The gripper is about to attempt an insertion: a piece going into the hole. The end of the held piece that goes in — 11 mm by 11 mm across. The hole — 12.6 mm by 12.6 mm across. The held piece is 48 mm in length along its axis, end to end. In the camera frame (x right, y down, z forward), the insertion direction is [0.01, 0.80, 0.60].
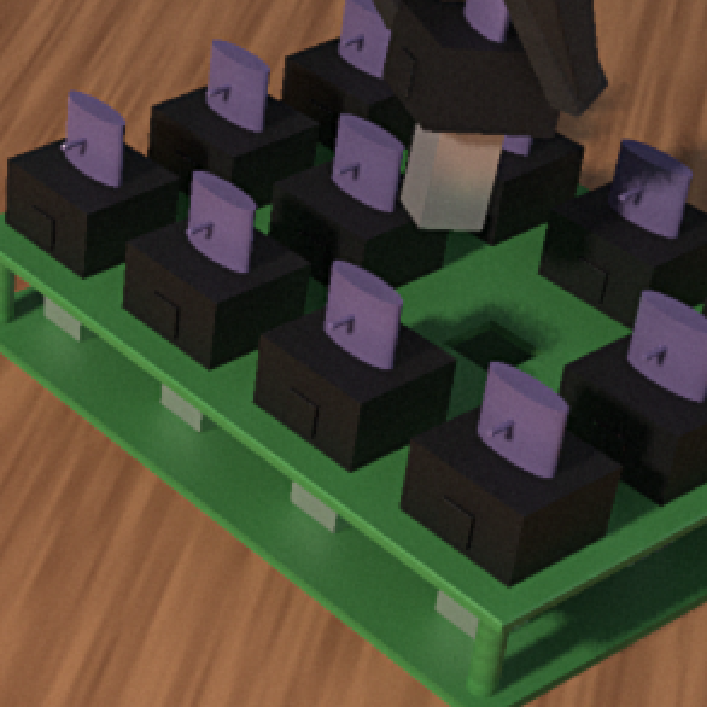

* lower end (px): (440, 216)
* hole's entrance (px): (493, 347)
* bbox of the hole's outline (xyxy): [442, 319, 544, 376]
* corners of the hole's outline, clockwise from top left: (442, 342), (491, 319), (544, 352), (494, 376)
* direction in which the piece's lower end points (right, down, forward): [-0.09, 0.87, 0.49]
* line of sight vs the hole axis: 56.0°
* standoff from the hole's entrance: 27.8 mm
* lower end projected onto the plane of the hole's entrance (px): (418, 349)
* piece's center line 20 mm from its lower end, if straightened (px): (457, 114)

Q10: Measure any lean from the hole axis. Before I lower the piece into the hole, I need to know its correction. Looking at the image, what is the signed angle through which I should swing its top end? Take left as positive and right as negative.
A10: 3.2°

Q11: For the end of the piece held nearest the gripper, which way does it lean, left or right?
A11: right

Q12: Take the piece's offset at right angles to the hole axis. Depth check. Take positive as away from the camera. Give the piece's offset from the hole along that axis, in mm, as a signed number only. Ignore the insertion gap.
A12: -4.2

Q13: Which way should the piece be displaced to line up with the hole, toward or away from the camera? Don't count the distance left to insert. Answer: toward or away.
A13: away

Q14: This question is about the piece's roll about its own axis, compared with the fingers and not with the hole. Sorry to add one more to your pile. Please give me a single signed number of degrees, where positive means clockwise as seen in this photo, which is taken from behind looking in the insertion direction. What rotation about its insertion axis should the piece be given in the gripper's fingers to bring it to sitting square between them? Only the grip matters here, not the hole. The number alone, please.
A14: -29.2

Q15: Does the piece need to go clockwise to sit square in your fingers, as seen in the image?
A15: No

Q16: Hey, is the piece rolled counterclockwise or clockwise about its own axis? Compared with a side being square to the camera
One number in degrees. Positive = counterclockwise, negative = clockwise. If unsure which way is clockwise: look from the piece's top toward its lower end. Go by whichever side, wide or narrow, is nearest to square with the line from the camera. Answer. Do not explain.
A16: 22.7

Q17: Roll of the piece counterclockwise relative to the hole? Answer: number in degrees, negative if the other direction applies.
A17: -29.2

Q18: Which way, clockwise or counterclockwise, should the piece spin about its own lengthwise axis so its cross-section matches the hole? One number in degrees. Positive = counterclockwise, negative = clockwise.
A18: 29.2

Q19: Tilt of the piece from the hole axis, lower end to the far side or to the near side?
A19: near side
